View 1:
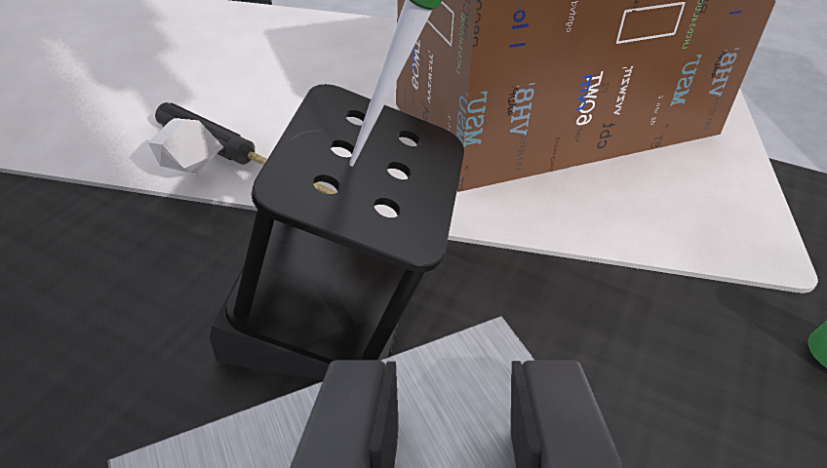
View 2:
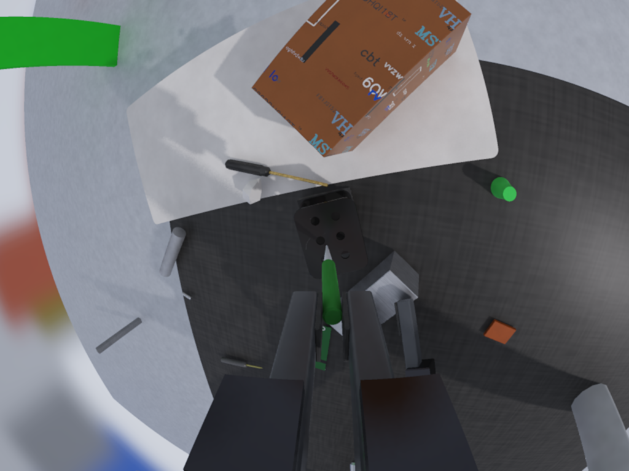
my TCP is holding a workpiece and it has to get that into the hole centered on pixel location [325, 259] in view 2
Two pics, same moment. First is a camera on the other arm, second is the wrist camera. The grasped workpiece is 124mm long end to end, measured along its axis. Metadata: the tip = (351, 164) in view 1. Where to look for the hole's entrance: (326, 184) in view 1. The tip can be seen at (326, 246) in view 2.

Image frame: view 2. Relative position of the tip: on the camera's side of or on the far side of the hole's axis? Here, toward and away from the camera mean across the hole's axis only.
Camera's side
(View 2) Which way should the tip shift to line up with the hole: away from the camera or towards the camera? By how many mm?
Away, 12.4 mm
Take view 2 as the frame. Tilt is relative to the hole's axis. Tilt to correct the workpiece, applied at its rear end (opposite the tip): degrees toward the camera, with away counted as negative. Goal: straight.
-3°
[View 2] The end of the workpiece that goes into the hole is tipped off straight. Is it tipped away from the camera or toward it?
away
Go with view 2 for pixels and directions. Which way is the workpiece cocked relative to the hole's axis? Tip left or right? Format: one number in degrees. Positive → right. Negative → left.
-2
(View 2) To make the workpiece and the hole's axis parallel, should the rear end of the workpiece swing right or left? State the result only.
Left
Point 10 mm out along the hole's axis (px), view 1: (335, 156)
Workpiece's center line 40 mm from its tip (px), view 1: (402, 42)
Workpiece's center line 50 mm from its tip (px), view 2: (328, 264)
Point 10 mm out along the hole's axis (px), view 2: (325, 263)
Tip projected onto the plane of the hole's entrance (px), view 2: (326, 245)
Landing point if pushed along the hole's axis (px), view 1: (351, 165)
